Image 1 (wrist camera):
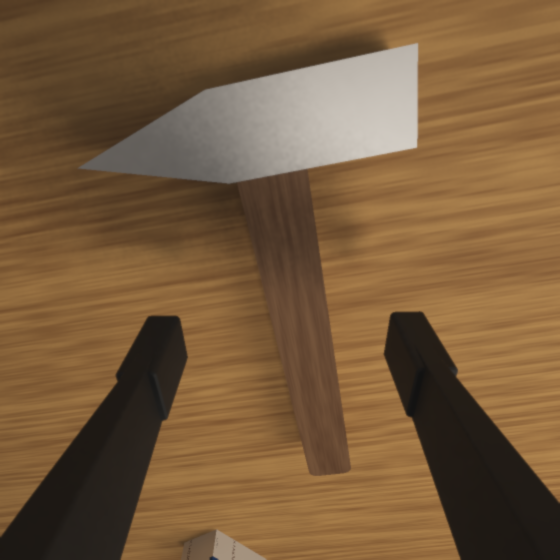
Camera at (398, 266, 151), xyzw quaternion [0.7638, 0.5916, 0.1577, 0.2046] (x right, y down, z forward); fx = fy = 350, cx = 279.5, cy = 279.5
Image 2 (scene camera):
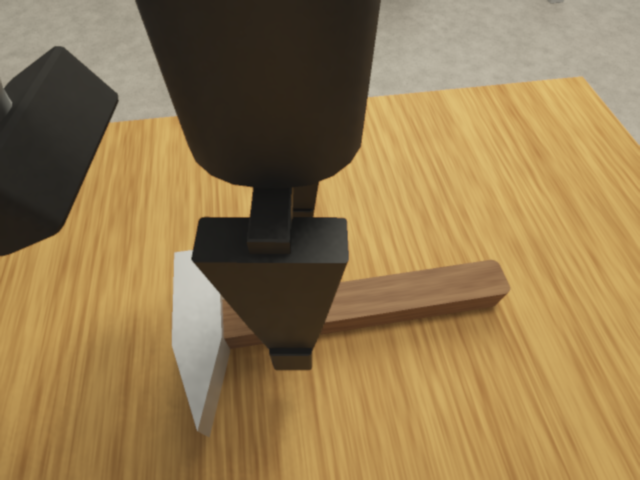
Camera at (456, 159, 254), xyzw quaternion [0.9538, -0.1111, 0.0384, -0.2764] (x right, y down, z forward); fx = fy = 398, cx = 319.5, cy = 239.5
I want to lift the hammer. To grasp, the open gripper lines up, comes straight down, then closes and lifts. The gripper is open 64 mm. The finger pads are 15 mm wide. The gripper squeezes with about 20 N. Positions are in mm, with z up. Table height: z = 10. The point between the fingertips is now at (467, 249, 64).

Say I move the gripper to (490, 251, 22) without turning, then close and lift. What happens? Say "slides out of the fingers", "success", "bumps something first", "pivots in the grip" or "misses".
pivots in the grip

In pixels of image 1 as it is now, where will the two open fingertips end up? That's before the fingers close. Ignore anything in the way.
(230, 315) and (371, 313)

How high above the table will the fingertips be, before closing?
12 mm
